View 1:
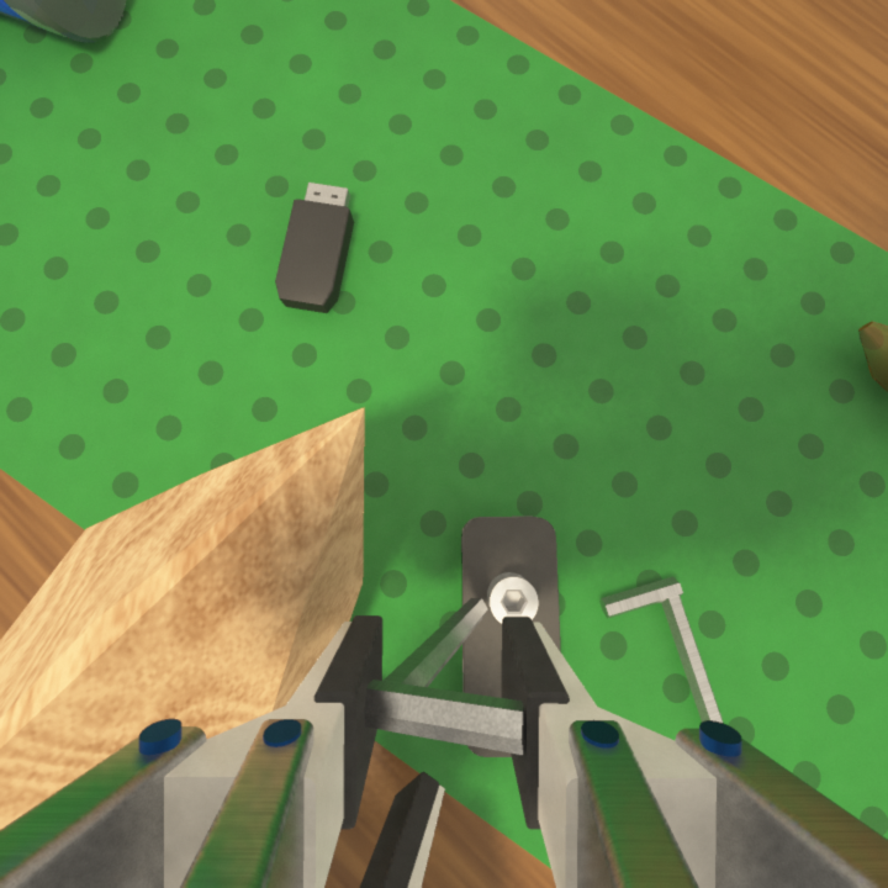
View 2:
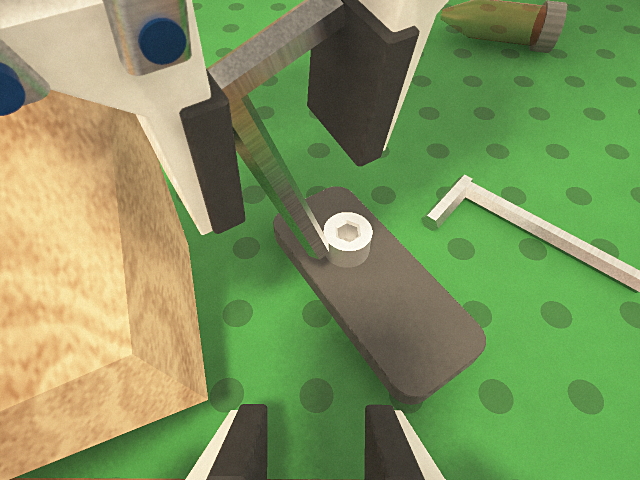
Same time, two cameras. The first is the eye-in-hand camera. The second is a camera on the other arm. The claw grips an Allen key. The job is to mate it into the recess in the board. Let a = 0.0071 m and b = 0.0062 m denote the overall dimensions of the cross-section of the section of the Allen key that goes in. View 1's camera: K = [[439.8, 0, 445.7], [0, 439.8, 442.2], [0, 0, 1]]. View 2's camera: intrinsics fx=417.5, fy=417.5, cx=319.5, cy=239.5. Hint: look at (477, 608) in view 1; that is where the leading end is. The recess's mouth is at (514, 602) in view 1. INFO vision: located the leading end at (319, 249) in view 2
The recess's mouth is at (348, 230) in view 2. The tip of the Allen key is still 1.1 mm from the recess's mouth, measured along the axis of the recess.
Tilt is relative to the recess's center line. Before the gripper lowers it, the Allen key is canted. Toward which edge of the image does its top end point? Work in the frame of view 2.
Left

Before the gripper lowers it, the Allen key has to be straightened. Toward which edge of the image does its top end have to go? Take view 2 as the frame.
Right

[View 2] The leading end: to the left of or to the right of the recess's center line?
left

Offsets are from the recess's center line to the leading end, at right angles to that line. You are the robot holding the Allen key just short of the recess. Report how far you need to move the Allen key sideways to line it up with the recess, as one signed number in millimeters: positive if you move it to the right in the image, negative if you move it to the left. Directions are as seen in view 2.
+9 mm

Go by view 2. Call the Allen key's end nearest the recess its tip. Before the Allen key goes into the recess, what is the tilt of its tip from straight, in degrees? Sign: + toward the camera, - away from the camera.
-12°

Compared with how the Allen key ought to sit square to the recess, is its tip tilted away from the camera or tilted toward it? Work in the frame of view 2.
Away from the camera

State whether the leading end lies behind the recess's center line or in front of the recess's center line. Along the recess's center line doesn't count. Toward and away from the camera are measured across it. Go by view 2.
in front

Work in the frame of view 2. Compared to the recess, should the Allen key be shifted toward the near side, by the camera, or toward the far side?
Toward the far side, 8 mm.

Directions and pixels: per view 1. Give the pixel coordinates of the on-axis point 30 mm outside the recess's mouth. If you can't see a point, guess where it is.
(533, 628)

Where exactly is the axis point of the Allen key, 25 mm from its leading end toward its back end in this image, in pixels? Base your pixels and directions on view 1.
(455, 631)

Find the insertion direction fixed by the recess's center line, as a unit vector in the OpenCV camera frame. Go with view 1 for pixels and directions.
[0.00, 0.13, 0.99]

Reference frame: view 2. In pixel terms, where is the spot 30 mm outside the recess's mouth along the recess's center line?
(354, 160)

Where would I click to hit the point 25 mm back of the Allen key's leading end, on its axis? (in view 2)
(294, 210)

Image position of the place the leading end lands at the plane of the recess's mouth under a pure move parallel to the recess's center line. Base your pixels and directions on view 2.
(319, 251)

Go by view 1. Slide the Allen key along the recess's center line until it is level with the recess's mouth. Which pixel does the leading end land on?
(476, 607)

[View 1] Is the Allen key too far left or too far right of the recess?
left

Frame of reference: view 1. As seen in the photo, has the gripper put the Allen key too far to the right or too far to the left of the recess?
It has put it too far to the left.
